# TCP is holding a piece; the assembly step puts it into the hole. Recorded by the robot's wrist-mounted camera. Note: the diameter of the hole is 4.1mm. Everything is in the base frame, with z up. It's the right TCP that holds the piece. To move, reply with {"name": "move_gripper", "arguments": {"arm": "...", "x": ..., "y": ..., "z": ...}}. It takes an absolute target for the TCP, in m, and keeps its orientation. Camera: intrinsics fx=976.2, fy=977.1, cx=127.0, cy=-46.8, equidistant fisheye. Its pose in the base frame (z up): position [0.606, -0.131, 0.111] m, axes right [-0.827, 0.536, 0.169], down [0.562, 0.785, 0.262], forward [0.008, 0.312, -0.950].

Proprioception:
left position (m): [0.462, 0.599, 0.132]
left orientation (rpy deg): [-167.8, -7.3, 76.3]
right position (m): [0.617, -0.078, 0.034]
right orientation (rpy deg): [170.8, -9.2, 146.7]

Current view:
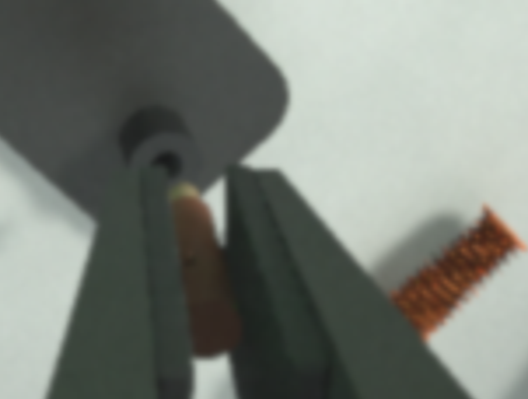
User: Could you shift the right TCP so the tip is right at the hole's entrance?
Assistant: {"name": "move_gripper", "arguments": {"arm": "right", "x": 0.617, "y": -0.078, "z": 0.026}}

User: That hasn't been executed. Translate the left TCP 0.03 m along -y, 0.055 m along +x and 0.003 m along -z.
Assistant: {"name": "move_gripper", "arguments": {"arm": "left", "x": 0.517, "y": 0.569, "z": 0.129}}
